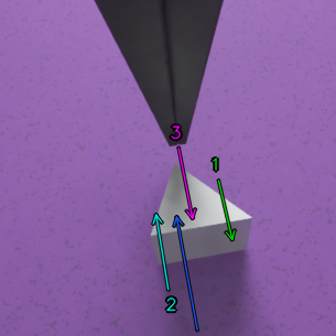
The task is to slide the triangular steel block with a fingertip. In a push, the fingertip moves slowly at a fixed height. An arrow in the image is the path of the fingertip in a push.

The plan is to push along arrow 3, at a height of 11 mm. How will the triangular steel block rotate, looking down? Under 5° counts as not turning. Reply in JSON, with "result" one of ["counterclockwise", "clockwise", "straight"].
{"result": "counterclockwise"}
